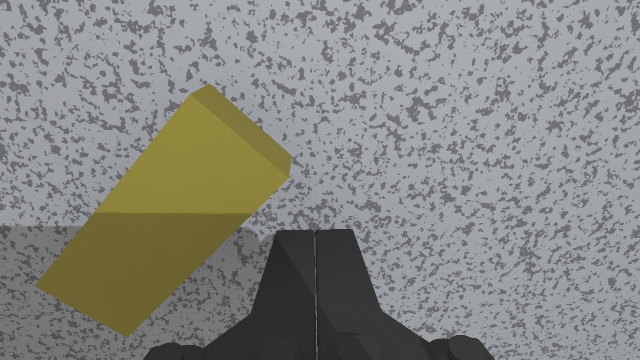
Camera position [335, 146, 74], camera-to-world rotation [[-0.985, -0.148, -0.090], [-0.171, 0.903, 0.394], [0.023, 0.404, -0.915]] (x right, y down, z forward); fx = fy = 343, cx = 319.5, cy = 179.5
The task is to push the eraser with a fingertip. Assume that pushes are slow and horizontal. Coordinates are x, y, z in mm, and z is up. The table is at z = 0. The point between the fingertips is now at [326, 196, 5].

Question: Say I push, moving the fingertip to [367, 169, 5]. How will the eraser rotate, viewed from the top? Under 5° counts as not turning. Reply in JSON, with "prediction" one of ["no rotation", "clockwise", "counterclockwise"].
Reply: {"prediction": "counterclockwise"}
